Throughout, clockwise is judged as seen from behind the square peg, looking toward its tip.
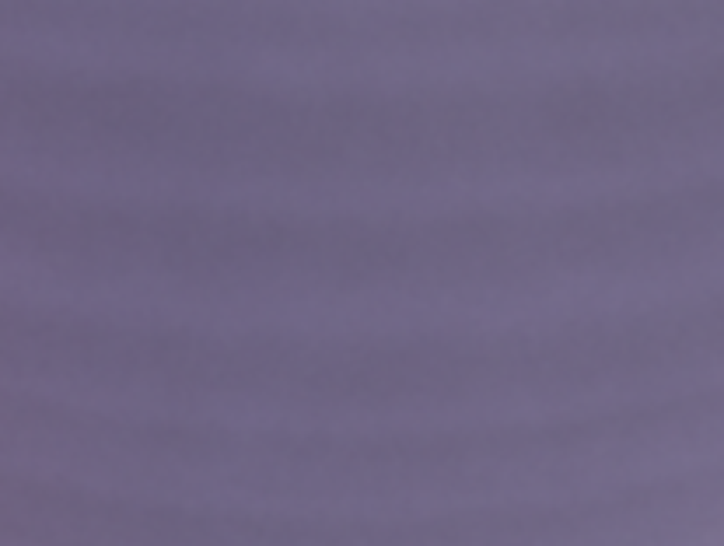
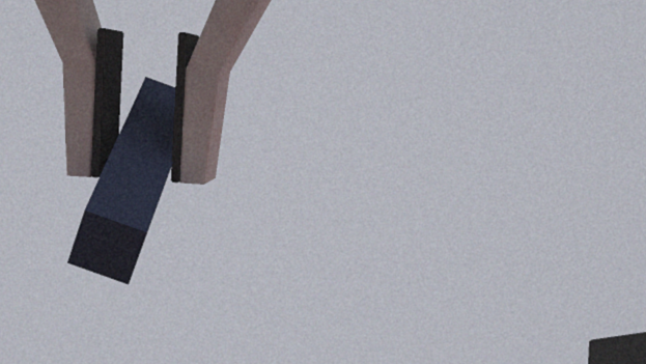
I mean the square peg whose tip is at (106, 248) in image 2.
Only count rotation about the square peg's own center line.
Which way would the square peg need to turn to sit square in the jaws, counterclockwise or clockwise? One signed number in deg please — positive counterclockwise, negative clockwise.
-18

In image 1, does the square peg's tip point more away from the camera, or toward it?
Away
